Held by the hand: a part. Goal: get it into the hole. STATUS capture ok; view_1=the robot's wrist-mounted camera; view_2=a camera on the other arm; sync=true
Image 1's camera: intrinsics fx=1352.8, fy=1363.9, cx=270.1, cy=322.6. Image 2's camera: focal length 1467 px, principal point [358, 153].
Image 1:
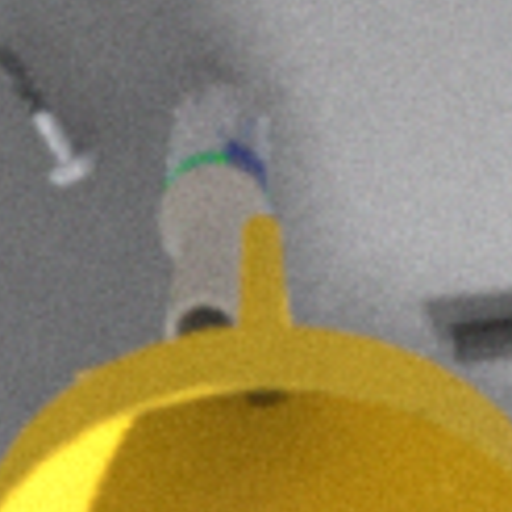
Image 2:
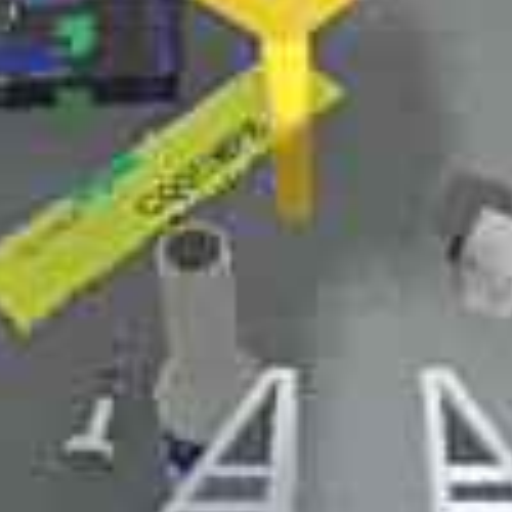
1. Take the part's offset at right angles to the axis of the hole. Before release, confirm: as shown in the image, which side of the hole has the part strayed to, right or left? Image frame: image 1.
Right

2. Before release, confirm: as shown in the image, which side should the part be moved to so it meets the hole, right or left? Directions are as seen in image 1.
Left

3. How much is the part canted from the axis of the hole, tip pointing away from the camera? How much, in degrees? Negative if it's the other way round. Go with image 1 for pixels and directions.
-2

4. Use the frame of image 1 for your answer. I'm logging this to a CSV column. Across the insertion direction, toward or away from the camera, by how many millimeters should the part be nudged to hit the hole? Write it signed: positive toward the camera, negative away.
-18.9
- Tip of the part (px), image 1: [261, 231]
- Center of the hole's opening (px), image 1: [205, 332]
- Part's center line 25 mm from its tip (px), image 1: [263, 308]
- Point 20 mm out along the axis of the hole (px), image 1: [200, 394]
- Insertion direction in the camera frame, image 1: [0.00, -0.47, 0.88]
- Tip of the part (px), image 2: [294, 206]
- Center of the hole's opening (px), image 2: [192, 248]
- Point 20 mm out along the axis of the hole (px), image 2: [182, 174]
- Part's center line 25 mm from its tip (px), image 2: [288, 114]
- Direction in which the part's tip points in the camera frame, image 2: [0.01, 0.66, 0.76]
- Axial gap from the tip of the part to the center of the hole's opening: 0.3 mm
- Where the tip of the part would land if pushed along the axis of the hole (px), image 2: [294, 207]
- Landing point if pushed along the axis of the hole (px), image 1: [261, 231]

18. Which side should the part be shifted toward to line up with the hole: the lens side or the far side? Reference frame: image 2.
the lens side

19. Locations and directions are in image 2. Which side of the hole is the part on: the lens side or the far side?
the far side
